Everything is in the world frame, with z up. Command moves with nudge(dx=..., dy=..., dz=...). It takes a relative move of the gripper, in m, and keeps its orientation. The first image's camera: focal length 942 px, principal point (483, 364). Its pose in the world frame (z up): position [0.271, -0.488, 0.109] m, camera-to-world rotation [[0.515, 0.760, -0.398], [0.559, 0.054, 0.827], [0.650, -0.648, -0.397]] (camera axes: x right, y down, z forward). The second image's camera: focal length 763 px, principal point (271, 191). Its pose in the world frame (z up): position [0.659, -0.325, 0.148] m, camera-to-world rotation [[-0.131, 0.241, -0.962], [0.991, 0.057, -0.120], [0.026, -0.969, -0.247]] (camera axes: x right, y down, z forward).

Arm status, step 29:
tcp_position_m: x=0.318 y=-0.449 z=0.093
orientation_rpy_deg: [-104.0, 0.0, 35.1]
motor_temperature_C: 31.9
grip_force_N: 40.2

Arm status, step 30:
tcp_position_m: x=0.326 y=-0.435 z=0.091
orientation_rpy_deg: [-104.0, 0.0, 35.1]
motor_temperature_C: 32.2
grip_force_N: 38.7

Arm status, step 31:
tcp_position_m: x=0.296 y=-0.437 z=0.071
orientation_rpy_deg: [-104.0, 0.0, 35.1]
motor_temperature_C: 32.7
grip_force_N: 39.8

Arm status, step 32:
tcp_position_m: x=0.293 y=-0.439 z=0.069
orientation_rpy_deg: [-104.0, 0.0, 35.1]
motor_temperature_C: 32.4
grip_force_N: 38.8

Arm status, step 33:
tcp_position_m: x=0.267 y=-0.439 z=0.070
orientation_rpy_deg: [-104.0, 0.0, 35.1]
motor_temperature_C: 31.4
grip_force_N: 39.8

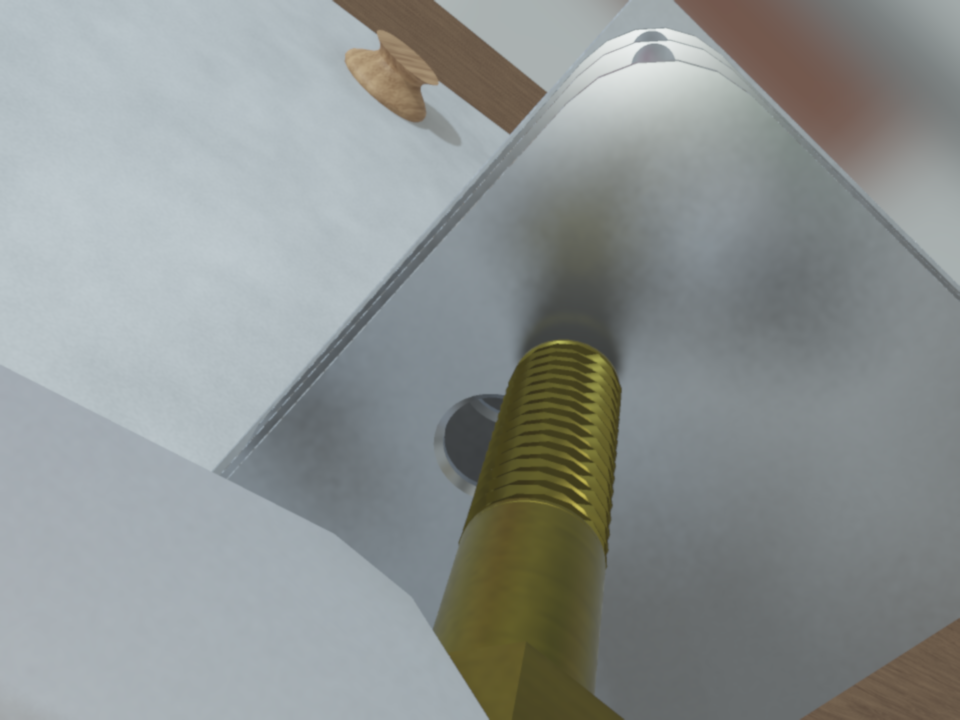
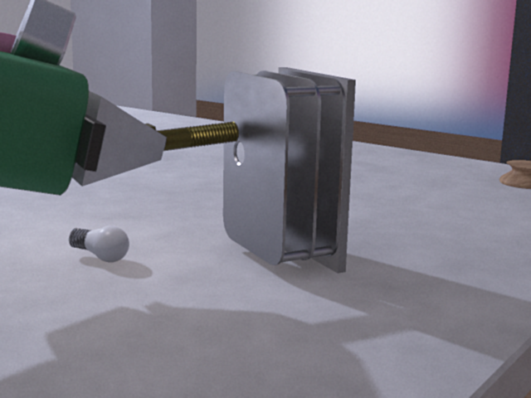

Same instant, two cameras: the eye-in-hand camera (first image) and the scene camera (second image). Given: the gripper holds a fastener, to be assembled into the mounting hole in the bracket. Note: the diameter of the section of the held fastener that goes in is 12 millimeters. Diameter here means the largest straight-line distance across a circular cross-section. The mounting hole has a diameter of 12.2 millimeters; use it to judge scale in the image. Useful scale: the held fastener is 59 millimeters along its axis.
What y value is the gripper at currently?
-0.439
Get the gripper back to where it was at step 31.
nudge(dx=0.029, dy=0.002, dz=0.001)
